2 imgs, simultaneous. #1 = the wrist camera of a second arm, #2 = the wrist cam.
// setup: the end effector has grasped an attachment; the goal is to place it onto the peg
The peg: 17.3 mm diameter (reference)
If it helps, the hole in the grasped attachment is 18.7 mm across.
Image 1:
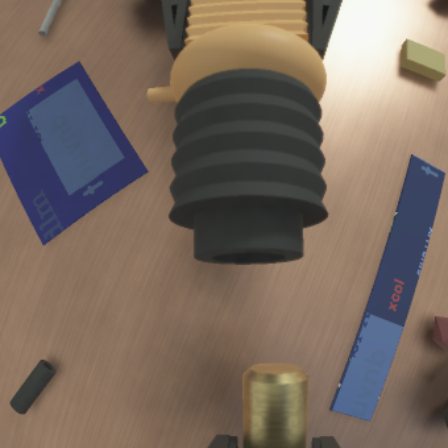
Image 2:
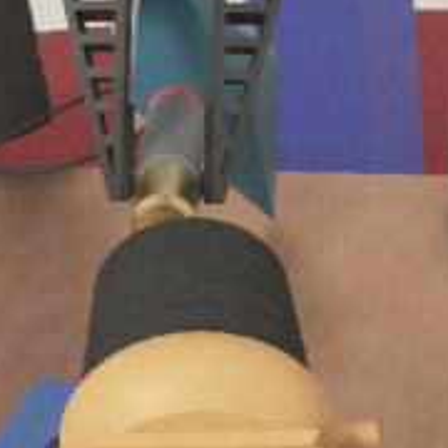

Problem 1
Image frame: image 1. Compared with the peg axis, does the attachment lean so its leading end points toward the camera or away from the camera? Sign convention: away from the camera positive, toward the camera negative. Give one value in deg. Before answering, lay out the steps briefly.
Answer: If it were straight, the attachment would be seen about 94° from end-on
It's seen about 98° from end-on
Its back end leans 98 - 94 = 4° away from the camera, so its leading end points toward the camera
Answer: -4
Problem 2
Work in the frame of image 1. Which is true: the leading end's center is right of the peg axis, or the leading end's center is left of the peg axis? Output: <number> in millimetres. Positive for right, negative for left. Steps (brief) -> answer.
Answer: Leading end at [248, 258], peg at [275, 368]
Gap along the axis ≈ 28.3 mm
Pushed straight on, it lands at [247, 369]
Its miss has a component of 28.3 px left
Scale that way ≈ 3.88 px/mm
Offset = 28.3 / 3.88 = 7.3 mm
Answer: -7.3
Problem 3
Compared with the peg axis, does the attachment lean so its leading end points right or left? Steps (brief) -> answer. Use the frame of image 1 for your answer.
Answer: Leading end at [248, 258]
50 mm back along its center line: [248, 86]
If it were straight, that would be at [254, 79]
The difference has a component of 6.0 px left
At about 3.54 px/mm, that's 6.0 / 3.54 = 1.7 mm
Its back end leans asin(1.7 / 50) = 2° that way, so its leading end points right
Answer: Right
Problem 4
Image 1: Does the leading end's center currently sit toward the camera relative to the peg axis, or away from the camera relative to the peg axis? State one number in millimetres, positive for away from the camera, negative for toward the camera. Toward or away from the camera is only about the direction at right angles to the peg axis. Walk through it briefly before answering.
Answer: Image 1: leading end at [248, 258], peg at [275, 368]
Image 2: leading end at [190, 275], peg at [163, 228]
Let g be the gap along the axis, d the offset away from image 1's camera, and s the offset to the right in image 1
s ≈ -7.3 mm
In image 1 it looks 27.1 mm out along the axis: 0.98 g + 0.22 d + 0.01 s = 27.1
In image 2 it looks 9.7 mm out along the axis: 0.44 g + 0.89 d + 0.12 s = 9.7
Solving: g = 28.2 mm, d = -2.1 mm
Answer: -2.1
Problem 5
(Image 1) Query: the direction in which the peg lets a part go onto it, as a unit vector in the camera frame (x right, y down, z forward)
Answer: [-0.01, 1.00, -0.02]
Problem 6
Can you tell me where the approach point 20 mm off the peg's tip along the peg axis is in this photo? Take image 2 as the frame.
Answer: [159, 266]
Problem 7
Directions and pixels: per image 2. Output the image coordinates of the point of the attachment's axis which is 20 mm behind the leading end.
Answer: [193, 332]
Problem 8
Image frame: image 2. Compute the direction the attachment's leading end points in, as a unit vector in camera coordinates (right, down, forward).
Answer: [-0.06, -0.43, 0.90]
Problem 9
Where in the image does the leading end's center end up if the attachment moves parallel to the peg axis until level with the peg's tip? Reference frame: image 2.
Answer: [191, 220]
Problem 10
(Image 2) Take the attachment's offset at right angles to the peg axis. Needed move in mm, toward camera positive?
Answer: -2.6 mm
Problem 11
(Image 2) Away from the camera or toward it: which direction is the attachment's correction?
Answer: Away from the camera.
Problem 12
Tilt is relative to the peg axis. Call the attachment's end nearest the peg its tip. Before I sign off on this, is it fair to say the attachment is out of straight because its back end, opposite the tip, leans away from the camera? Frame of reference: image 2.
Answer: Yes
